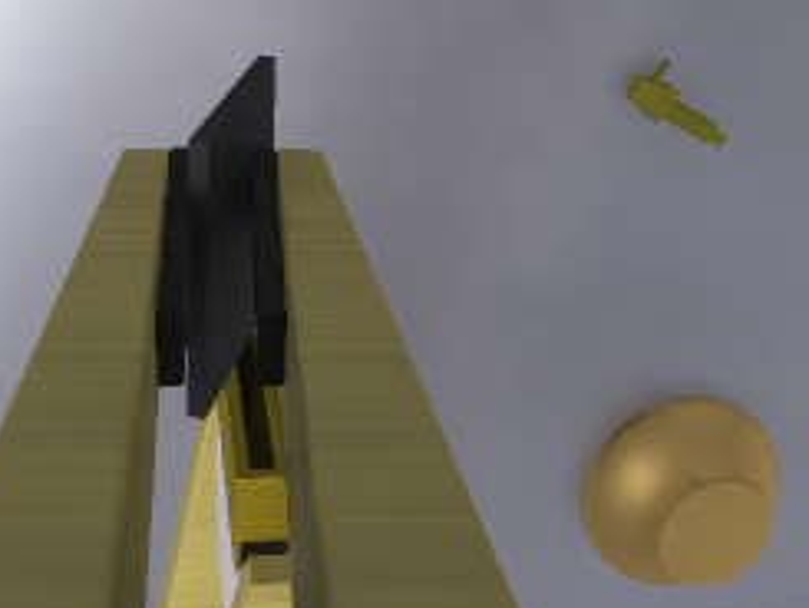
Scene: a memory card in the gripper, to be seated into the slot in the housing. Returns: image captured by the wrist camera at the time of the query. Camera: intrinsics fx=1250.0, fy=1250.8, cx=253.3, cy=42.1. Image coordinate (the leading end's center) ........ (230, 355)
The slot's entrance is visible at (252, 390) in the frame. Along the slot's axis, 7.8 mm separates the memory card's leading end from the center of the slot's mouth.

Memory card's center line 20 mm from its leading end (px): (233, 197)
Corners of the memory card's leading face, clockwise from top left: (252, 299), (269, 302), (205, 421), (186, 417)
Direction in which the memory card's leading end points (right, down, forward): [-0.02, 0.94, 0.35]
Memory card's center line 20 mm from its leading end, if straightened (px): (233, 204)
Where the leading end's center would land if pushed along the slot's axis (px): (230, 409)
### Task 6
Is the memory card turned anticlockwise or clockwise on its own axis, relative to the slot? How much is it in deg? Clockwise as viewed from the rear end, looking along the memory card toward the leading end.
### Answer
22° clockwise
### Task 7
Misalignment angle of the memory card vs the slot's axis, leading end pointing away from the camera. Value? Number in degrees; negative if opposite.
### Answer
-4
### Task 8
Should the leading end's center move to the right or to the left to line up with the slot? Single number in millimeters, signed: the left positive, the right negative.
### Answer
-2.5
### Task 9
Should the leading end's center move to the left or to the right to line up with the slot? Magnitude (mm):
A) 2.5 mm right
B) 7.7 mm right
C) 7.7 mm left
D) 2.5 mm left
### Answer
A
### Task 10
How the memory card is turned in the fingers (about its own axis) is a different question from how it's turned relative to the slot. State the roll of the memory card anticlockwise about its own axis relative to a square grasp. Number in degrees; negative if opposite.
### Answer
-18
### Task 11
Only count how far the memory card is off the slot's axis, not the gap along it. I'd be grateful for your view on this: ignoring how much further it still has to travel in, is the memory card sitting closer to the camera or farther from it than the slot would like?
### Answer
closer
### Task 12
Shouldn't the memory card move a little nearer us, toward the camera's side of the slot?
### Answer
No
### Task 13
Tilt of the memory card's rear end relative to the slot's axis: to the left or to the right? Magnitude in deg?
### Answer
0°
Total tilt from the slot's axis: 4°
